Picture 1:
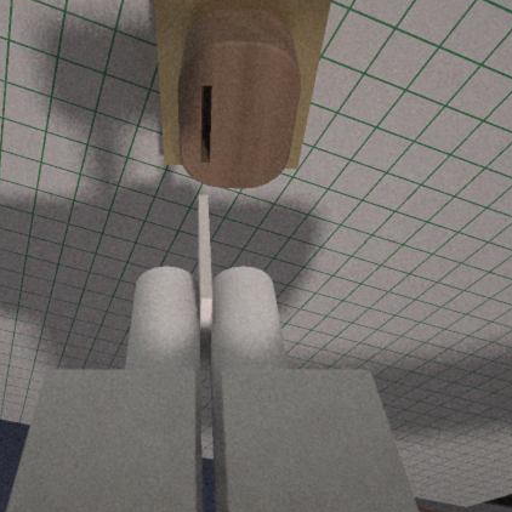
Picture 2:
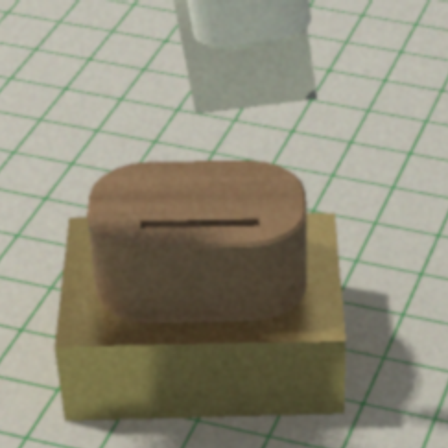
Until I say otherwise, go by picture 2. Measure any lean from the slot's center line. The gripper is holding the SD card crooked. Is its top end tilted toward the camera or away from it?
away

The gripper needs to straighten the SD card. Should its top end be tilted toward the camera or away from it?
toward

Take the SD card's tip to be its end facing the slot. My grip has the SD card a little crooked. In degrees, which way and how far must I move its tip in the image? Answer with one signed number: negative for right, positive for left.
7.1°

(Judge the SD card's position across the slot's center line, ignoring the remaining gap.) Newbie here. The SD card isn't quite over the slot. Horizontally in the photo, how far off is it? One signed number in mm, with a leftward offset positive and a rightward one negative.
-12.4 mm

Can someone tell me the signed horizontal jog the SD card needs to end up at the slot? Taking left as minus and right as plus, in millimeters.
-12.4 mm
